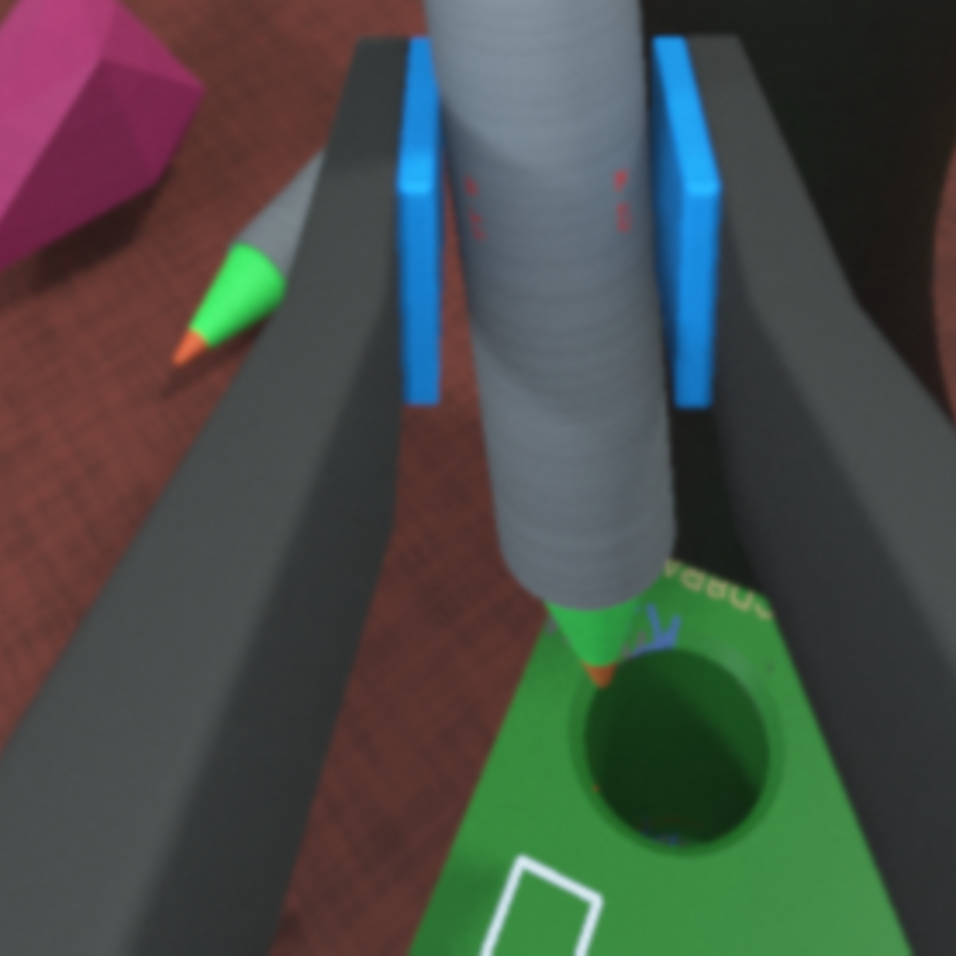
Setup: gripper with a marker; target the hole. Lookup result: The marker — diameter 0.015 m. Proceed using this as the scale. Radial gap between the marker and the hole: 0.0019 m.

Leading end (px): (601, 677)
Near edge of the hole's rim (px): (681, 838)
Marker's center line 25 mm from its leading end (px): (582, 489)
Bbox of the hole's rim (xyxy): [583, 639, 768, 838]
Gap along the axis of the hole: 23.2 mm
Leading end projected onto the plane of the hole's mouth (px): (609, 809)
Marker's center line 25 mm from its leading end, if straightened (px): (591, 509)
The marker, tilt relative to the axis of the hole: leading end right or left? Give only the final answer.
Right
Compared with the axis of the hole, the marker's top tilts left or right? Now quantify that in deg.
2° left
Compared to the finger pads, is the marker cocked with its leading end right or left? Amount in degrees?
5° right
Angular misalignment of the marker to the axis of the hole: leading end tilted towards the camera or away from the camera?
Towards
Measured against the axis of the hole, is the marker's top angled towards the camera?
No
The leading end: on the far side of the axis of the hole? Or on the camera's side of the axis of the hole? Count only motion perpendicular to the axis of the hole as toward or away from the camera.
Camera's side
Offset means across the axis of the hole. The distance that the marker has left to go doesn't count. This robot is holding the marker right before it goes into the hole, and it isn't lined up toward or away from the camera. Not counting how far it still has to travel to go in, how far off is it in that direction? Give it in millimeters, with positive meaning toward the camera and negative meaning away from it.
+7.1 mm
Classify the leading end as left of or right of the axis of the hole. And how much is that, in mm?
6.8 mm left
